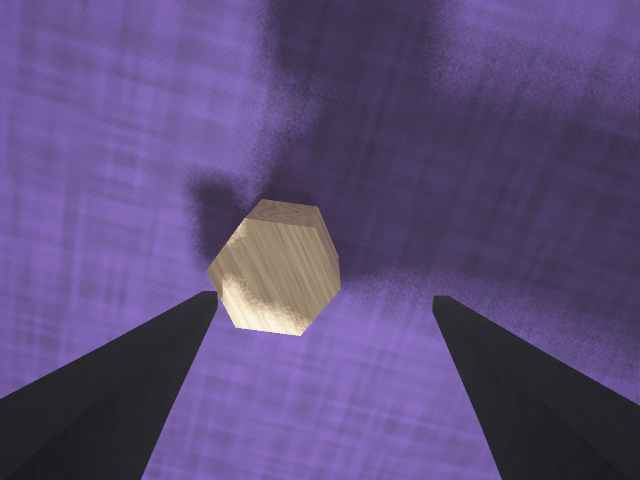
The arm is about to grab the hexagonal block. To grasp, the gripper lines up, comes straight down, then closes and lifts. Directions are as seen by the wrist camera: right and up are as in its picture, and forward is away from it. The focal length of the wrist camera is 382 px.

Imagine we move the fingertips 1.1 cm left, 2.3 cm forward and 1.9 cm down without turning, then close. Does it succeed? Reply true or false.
false

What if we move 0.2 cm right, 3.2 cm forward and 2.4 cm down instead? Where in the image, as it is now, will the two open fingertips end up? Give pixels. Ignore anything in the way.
[244, 345] and [414, 348]
